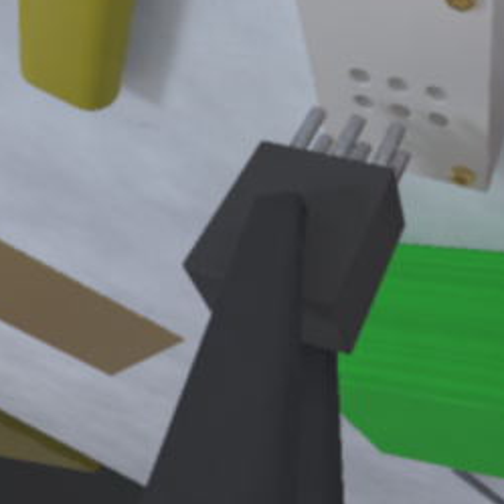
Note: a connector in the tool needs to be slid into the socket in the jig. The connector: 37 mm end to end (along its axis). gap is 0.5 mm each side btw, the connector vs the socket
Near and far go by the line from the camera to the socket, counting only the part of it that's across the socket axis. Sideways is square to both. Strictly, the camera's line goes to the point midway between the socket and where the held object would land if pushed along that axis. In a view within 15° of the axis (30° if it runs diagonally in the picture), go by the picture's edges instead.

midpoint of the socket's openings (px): (399, 99)
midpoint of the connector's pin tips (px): (361, 133)
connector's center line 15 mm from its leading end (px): (328, 197)
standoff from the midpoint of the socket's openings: 10.0 mm
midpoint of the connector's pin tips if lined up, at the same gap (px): (380, 138)
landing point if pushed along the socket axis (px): (380, 95)
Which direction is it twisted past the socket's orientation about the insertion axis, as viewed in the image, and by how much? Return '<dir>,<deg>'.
counterclockwise,4
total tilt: 1°
